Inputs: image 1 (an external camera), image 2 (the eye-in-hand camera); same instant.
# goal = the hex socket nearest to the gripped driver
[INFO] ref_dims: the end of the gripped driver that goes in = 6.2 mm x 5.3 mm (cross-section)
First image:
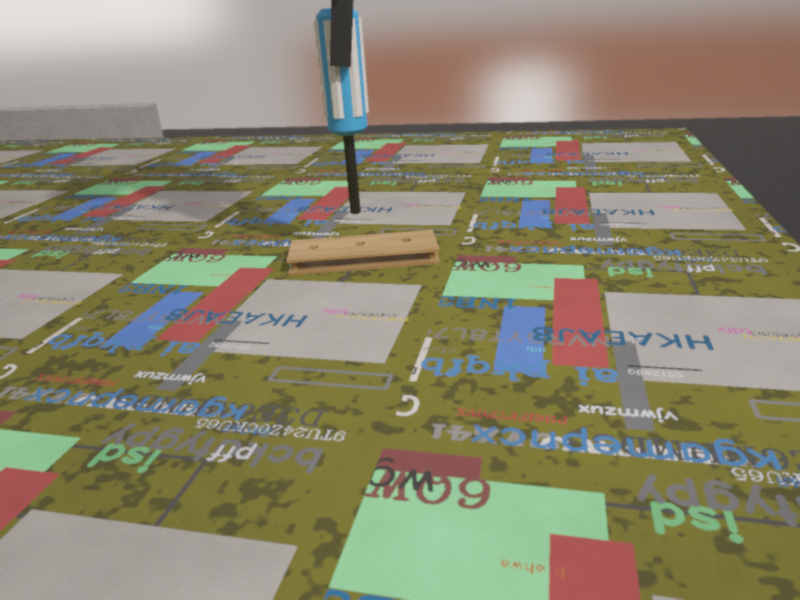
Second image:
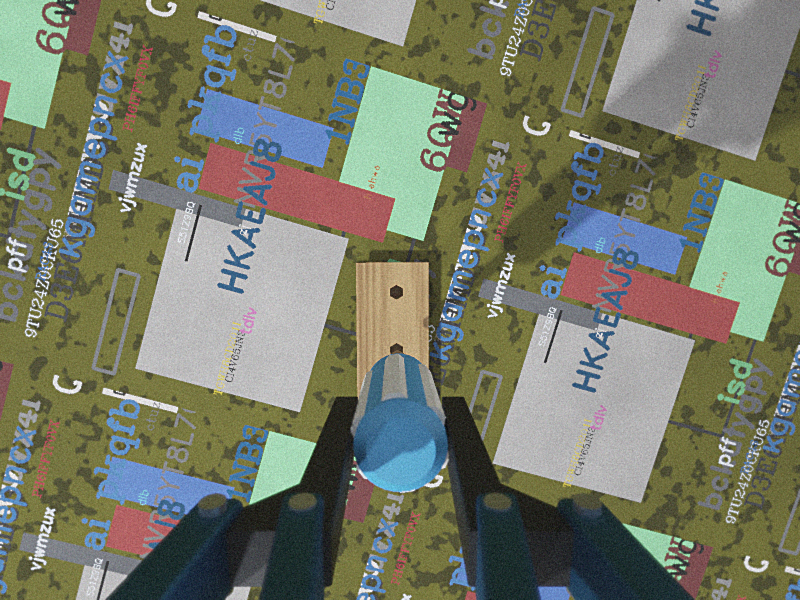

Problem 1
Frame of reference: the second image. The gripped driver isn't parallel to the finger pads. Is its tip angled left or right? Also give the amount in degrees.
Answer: 1 deg left

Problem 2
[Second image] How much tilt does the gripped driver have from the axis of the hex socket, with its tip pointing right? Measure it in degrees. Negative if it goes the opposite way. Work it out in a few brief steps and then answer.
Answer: Tip at [397, 356]
50 mm back along its center line: [398, 385]
If it were straight, that would be at [404, 386]
The difference has a component of 5.9 px left
At about 3.01 px/mm, that's 5.9 / 3.01 = 2.0 mm
Its back end leans asin(2.0 / 50) = 2° that way, so its tip points right
So: 2
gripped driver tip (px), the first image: [355, 213]
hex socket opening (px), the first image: [359, 243]
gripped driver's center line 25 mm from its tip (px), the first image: [351, 170]
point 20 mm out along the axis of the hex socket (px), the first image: [356, 210]
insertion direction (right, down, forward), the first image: [0.06, 0.90, 0.42]
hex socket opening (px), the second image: [396, 350]
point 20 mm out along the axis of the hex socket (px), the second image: [398, 358]
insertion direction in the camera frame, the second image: [-0.05, -0.08, 1.00]
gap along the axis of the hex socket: 18.7 mm
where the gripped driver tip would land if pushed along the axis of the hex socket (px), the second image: [395, 348]
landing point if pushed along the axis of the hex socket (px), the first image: [358, 243]
